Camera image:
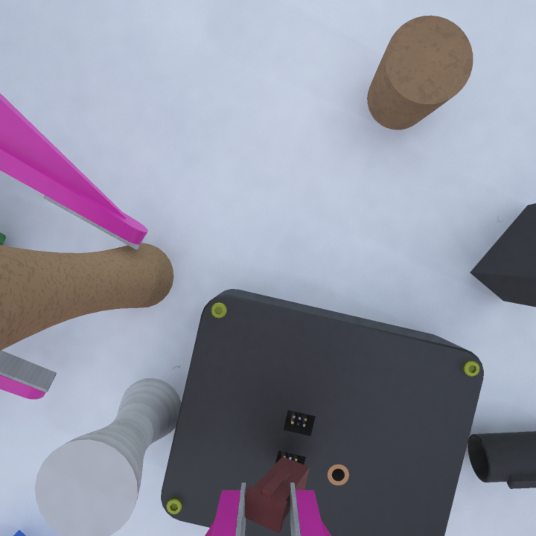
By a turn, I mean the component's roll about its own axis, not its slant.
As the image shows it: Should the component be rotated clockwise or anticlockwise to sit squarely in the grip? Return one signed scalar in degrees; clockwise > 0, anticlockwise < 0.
-14

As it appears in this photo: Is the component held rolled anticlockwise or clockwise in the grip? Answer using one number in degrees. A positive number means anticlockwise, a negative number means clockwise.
-14

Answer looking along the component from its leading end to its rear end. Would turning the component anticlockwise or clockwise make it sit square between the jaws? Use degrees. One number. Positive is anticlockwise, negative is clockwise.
-14

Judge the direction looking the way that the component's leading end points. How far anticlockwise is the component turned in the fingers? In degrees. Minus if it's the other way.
-14
